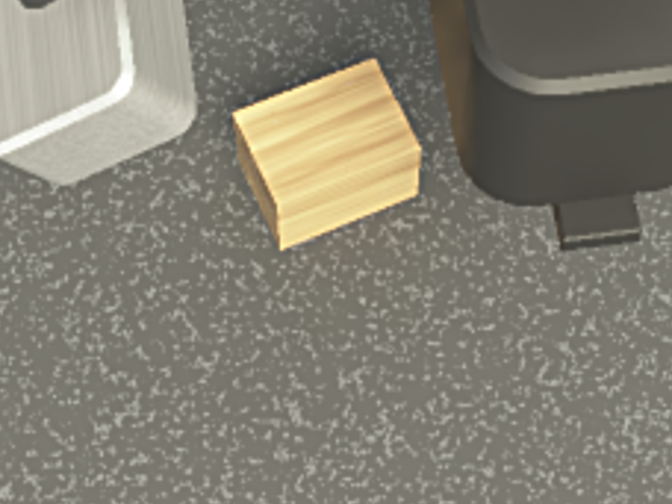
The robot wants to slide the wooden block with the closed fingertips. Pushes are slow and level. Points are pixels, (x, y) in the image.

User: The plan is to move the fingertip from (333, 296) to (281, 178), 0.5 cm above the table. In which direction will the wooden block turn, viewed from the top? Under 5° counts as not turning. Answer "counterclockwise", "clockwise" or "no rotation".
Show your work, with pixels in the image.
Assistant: In the image, it goes mostly up.
The center of mass is at (327, 154). Projected to the push's height, it's at (327, 169).
The push's line passes left of the center of mass.
Pushing up, left of the center of mass, turns it clockwise.
Answer: clockwise
